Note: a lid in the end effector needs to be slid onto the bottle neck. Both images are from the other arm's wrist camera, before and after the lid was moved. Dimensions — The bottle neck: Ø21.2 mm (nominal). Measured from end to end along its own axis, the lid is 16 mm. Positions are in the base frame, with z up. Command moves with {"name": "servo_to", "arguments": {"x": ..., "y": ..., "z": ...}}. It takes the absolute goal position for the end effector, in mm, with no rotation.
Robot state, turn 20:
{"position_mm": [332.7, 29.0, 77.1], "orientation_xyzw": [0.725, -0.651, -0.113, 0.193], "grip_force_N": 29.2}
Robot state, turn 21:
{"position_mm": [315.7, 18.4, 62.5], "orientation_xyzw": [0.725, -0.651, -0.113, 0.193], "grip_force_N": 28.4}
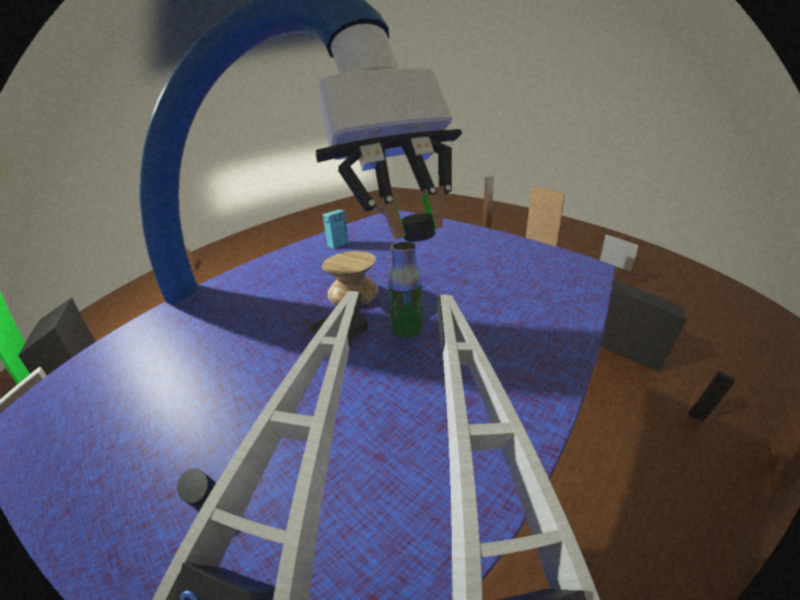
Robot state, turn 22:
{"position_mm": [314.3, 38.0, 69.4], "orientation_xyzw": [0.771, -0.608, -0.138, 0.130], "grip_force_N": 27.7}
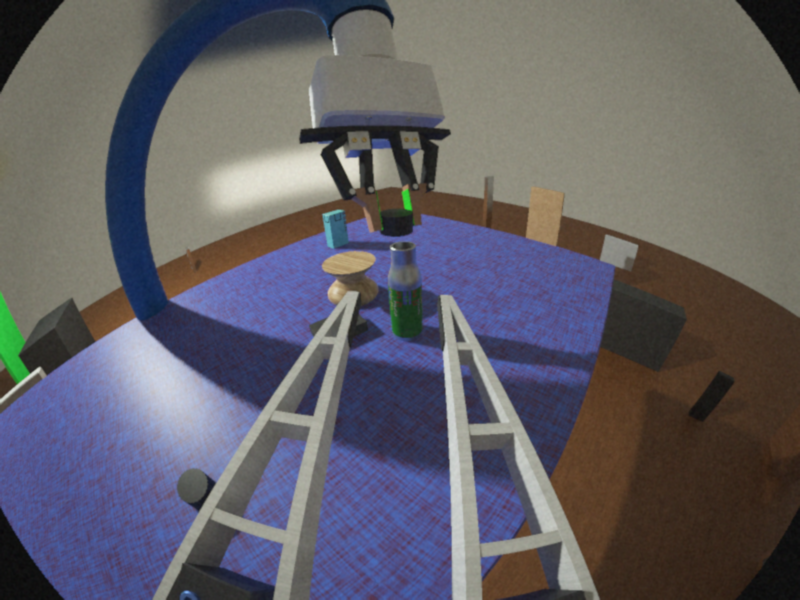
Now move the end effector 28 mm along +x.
{"name": "servo_to", "arguments": {"x": 342.3, "y": 38.0, "z": 69.4}}
